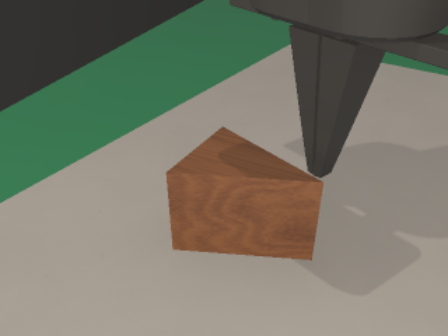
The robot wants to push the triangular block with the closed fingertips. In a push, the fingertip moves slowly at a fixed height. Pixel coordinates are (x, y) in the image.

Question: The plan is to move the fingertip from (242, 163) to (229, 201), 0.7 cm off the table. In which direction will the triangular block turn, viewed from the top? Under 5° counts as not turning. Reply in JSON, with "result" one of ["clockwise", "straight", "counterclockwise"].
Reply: {"result": "counterclockwise"}
